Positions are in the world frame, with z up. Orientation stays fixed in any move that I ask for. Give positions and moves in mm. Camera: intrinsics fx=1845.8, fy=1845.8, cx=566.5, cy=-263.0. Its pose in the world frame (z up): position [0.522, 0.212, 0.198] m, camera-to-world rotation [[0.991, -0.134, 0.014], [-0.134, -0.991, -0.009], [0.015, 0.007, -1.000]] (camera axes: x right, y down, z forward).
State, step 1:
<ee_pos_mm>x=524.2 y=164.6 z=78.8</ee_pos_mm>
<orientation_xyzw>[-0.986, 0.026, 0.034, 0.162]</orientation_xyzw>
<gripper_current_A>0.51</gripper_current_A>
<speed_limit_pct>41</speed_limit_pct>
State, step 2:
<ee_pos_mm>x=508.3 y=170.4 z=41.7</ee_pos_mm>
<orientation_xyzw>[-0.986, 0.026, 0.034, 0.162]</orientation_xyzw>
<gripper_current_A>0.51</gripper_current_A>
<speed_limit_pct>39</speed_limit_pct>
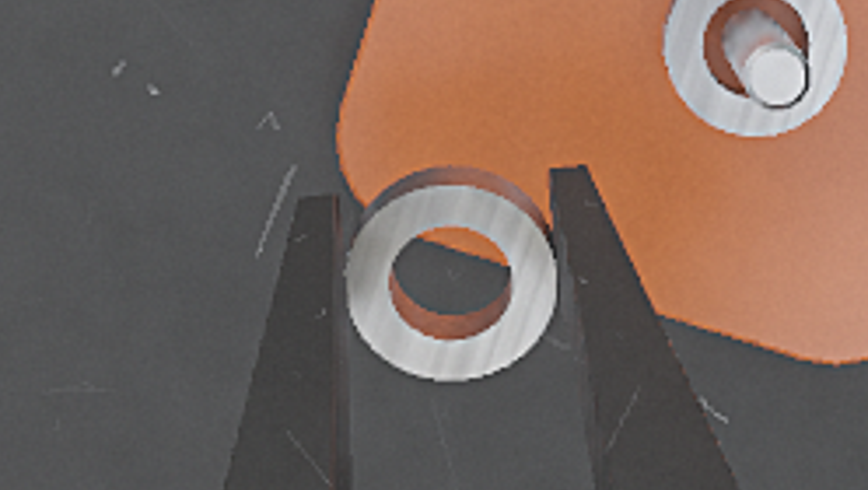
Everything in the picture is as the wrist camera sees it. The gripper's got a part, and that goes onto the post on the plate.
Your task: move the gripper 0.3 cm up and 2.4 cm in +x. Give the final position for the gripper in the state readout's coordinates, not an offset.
x=532.3 y=170.4 z=44.7
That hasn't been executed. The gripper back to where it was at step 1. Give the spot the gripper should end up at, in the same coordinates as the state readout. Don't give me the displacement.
x=524.2 y=164.6 z=78.8
